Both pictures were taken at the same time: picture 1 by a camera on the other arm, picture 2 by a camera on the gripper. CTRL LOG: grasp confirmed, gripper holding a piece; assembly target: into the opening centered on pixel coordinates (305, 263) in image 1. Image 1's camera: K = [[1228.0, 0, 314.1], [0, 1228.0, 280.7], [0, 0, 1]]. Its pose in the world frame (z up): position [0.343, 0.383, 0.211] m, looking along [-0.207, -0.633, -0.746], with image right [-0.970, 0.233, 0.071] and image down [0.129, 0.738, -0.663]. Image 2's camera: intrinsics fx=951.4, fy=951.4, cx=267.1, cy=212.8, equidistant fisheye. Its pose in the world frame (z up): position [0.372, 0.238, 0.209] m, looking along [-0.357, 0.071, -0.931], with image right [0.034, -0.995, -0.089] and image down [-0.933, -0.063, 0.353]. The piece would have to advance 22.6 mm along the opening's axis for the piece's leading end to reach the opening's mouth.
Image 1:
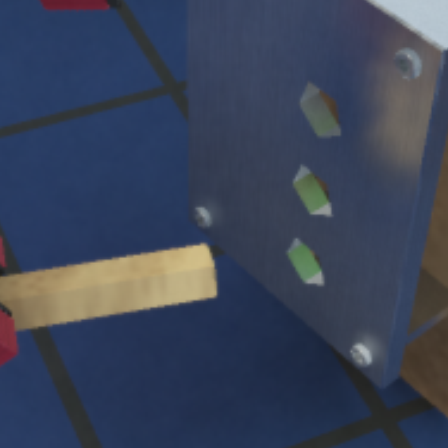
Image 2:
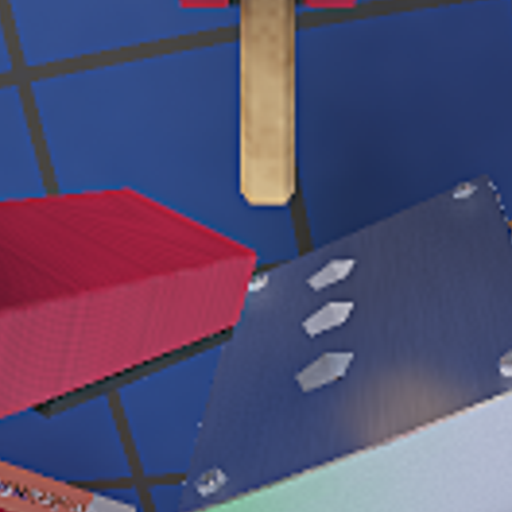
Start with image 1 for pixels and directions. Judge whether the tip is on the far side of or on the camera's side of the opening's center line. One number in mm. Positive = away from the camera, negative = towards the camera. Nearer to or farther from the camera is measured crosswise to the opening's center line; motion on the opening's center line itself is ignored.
-12
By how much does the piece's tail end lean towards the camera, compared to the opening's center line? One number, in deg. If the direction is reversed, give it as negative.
-17
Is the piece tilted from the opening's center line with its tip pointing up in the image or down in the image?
Down
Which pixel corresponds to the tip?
(212, 271)
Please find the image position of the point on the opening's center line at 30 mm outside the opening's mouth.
(176, 345)
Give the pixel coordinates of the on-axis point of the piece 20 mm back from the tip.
(90, 291)
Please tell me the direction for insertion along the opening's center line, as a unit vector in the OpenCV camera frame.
[0.73, -0.48, 0.49]
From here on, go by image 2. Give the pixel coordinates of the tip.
(267, 197)
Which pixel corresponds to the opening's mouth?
(331, 273)
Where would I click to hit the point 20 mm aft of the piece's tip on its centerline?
(267, 80)
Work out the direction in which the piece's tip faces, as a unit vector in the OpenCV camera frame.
[0.00, 0.94, 0.34]
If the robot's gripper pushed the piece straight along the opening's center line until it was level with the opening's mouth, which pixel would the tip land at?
(327, 307)
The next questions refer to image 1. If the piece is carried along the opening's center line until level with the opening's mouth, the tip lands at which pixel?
(312, 210)
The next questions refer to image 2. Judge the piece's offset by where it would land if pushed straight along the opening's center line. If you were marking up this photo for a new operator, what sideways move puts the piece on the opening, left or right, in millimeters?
Right, 3 mm
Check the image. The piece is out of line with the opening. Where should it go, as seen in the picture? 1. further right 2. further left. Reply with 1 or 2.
1
